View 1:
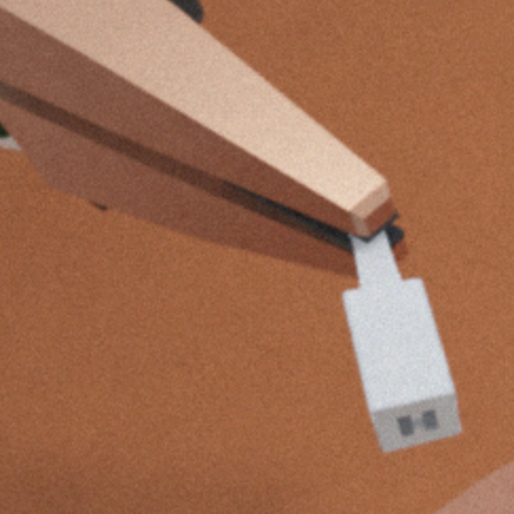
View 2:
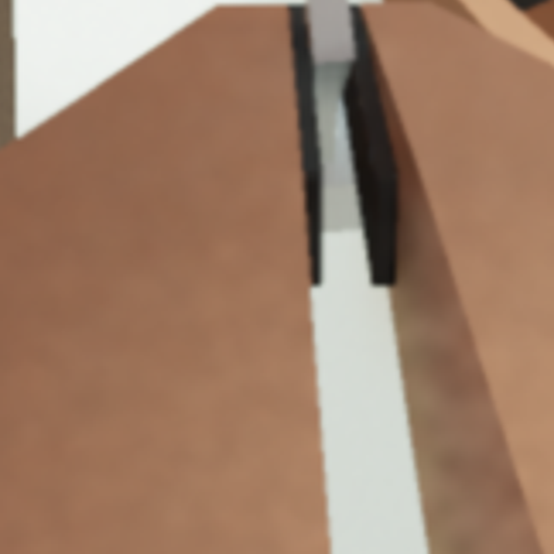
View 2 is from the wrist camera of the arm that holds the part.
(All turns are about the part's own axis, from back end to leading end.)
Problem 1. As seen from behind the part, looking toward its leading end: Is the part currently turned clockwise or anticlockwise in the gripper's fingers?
Anticlockwise
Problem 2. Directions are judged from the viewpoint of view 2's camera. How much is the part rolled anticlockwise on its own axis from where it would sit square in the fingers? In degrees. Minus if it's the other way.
+5
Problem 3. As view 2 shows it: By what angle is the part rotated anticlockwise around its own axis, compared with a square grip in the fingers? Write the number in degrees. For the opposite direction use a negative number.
+5
